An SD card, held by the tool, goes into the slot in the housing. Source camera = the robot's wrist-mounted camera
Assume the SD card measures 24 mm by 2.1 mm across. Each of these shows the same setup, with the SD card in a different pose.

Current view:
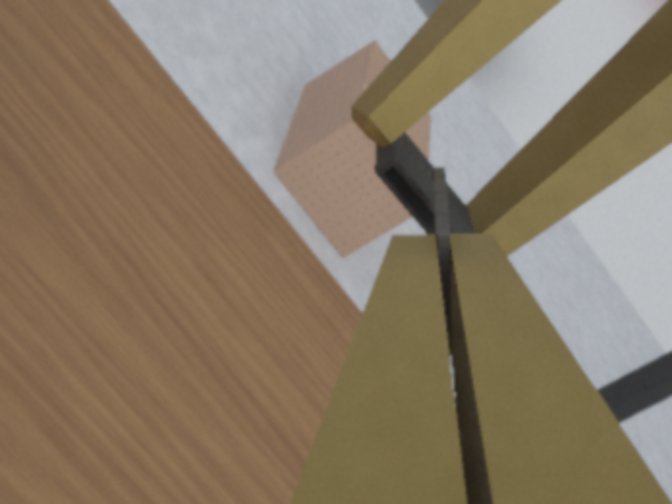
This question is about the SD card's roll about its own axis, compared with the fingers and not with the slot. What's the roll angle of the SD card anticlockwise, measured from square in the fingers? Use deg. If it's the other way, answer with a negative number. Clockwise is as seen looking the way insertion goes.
0
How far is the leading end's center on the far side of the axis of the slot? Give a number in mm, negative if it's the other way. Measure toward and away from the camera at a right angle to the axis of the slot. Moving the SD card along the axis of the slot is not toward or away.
1
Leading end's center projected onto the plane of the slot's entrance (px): [439, 221]
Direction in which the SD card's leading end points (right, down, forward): [0.00, -0.20, 0.98]

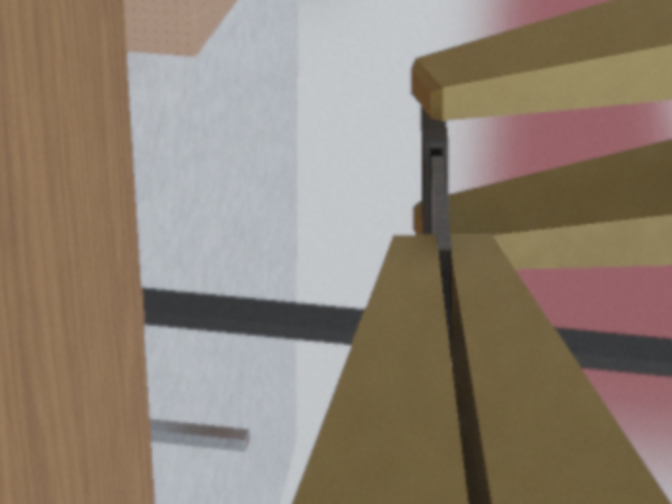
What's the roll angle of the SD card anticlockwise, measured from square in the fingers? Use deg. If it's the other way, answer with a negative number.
0
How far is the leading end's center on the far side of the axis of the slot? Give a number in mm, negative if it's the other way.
0
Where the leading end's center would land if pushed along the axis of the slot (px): [436, 204]
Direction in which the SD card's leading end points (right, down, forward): [-0.02, -0.33, 0.94]

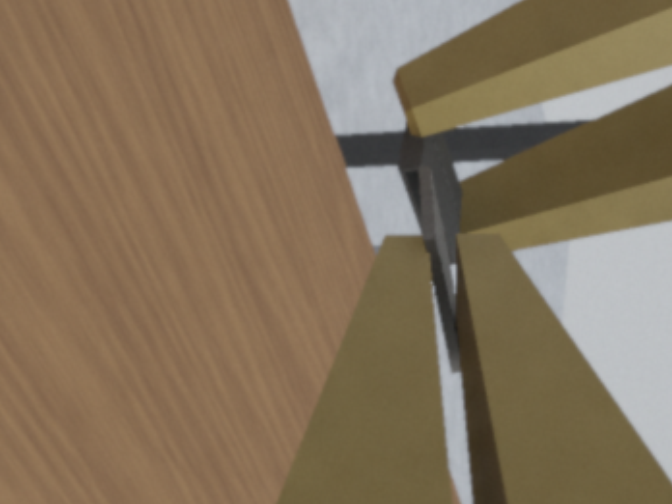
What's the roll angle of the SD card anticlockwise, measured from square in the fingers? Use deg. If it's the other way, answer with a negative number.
11
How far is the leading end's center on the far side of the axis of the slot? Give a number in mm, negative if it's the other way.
-6
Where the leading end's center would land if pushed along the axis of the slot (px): [439, 195]
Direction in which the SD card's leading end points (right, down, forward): [-0.02, -0.22, 0.97]

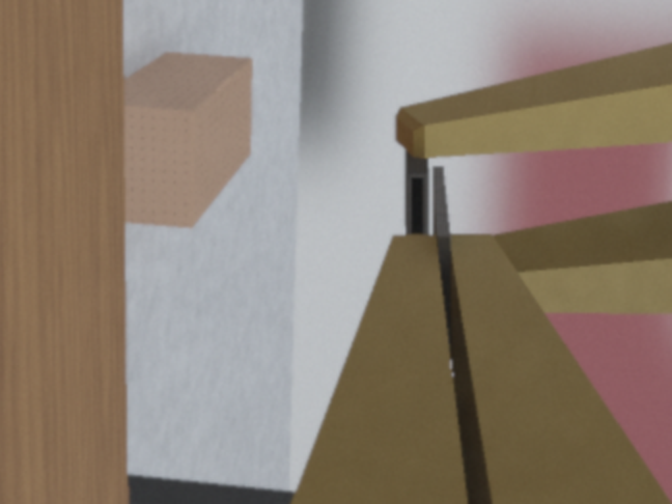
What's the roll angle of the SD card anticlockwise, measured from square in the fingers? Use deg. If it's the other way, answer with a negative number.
0
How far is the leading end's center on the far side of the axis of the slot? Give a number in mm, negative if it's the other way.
-6
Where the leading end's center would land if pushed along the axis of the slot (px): [436, 205]
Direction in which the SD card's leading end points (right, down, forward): [-0.01, -0.21, 0.98]

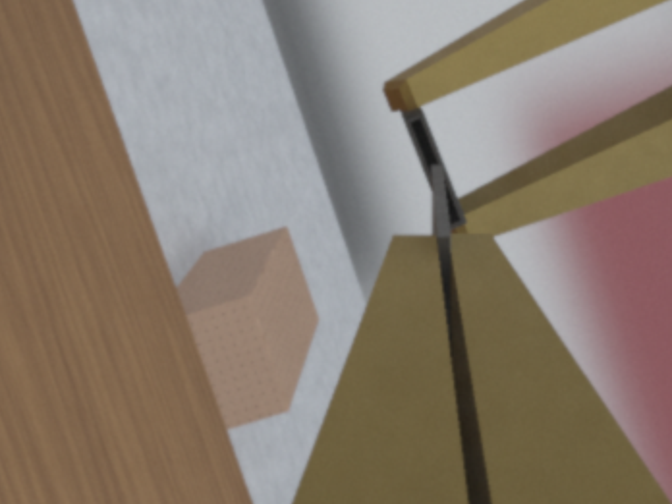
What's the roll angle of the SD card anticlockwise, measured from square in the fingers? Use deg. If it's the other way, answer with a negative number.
0
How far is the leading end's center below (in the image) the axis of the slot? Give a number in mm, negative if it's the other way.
5
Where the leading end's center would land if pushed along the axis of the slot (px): [426, 194]
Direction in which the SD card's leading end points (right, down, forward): [-0.02, -0.22, 0.97]

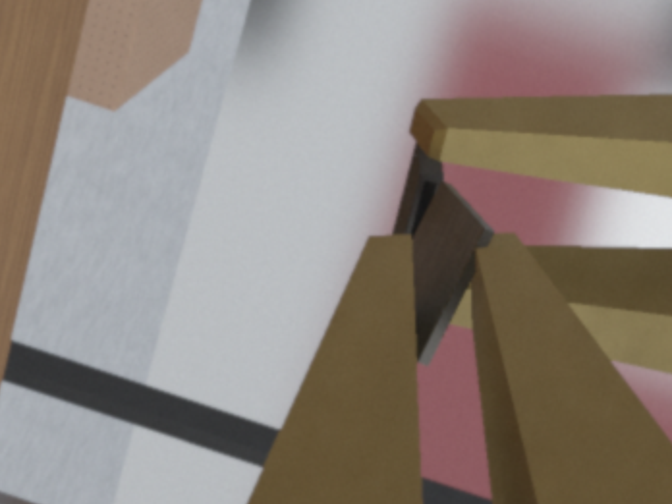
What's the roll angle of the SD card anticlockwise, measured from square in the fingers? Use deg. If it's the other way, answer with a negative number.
-28
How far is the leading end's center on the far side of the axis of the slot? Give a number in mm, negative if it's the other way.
-2
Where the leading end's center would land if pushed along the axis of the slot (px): [417, 230]
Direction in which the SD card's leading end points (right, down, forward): [-0.19, -0.09, 0.98]

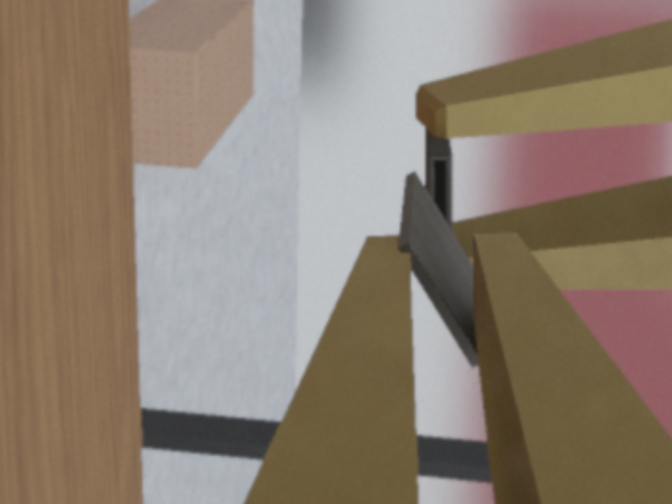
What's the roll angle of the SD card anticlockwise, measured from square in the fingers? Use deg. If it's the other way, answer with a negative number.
29
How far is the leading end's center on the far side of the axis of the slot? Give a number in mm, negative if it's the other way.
-3
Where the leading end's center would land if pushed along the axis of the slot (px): [439, 203]
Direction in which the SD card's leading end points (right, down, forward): [0.03, -0.23, 0.97]

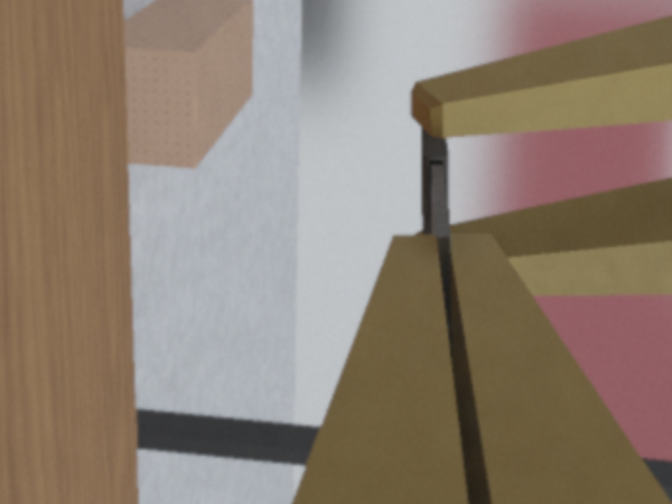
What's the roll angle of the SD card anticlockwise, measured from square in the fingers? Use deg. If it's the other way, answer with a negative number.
0
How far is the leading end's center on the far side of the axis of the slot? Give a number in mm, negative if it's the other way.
0
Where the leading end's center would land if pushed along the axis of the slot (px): [436, 220]
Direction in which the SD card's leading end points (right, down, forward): [-0.02, -0.22, 0.97]
